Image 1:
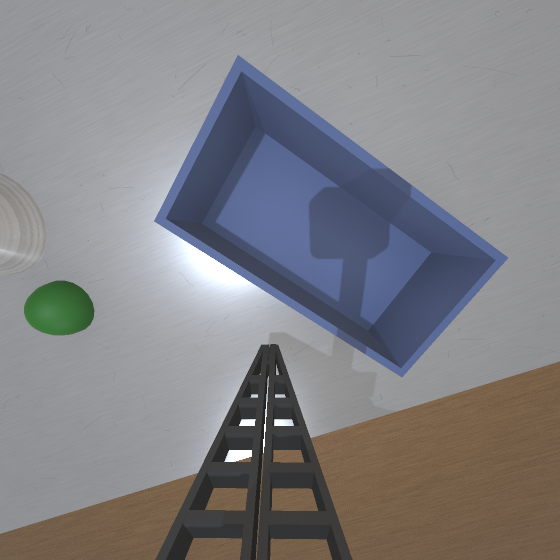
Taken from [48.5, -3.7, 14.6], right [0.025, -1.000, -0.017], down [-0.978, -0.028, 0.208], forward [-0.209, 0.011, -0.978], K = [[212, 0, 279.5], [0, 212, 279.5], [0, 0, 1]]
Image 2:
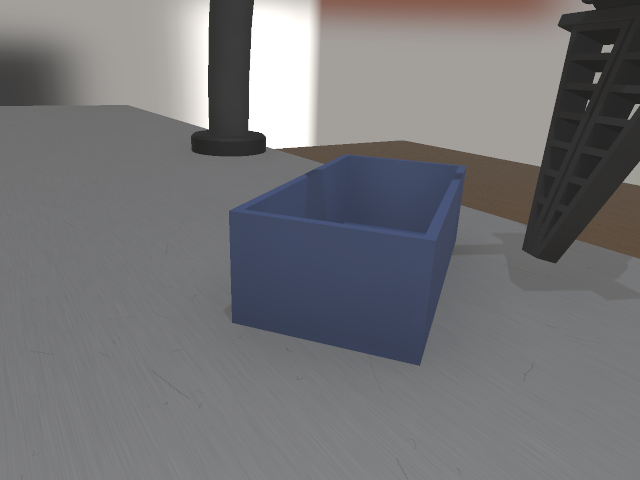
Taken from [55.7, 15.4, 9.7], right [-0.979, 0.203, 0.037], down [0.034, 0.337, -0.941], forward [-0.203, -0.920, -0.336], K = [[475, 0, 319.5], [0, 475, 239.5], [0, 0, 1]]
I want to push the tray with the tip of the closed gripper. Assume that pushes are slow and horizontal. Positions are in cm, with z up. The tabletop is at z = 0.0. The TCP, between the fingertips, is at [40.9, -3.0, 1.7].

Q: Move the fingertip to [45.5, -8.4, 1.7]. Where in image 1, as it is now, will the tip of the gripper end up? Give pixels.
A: [357, 286]

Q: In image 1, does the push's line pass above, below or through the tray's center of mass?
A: Below it

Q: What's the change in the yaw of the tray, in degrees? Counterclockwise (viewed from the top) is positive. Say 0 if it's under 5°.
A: 21
